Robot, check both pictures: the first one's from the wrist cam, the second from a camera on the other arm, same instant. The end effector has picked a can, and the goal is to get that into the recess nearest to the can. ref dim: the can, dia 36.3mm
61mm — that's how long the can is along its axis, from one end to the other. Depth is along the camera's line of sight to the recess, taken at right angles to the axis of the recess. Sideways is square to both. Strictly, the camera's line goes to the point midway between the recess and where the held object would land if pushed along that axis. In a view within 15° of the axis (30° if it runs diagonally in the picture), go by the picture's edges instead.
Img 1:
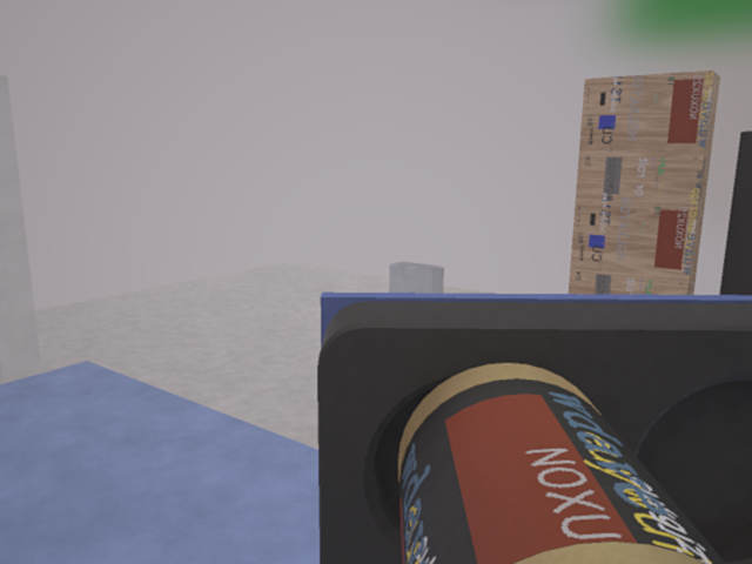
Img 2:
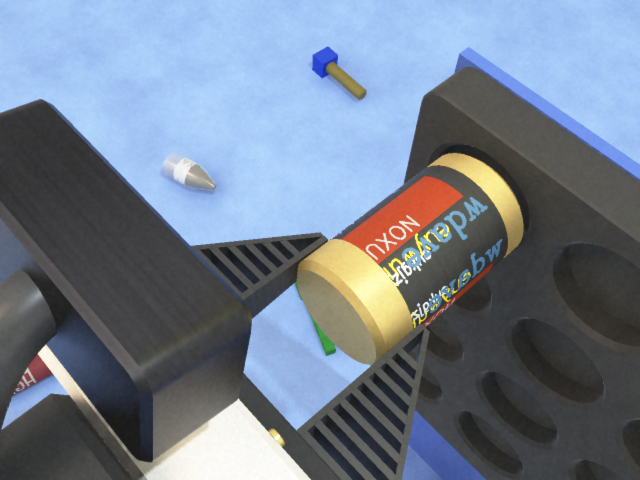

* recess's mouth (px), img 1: x=474, y=477
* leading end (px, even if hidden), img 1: x=500, y=456
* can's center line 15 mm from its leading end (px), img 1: x=519, y=505
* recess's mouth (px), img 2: x=476, y=198
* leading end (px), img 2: x=479, y=200
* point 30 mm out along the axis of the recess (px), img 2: x=413, y=250
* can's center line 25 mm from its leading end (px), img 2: x=424, y=245
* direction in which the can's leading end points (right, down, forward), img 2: [0.74, -0.55, 0.38]
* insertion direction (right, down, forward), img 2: [0.73, -0.56, 0.39]
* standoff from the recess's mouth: 5 mm
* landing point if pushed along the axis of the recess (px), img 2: x=490, y=191
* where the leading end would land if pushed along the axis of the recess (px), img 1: x=494, y=442
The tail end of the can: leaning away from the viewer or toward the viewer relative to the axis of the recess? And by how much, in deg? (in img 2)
0°
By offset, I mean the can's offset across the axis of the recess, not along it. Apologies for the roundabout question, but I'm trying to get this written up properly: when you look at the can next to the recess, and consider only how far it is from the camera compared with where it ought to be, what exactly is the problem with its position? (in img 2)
It's too close to the camera
